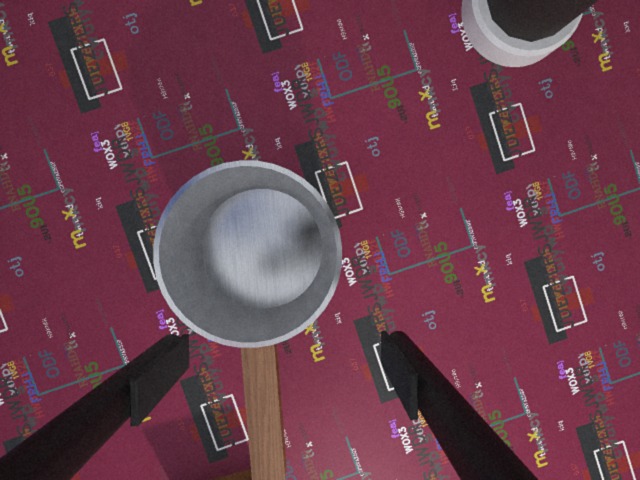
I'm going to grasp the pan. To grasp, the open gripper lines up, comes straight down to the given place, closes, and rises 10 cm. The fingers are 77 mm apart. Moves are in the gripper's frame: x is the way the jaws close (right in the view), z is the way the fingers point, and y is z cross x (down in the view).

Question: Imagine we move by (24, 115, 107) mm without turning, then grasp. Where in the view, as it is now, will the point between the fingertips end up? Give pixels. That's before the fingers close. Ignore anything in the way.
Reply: (330, 447)

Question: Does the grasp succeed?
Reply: No.

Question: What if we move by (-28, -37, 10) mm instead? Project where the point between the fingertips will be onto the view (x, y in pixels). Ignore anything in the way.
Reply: (221, 256)

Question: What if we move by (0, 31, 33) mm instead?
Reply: (291, 384)
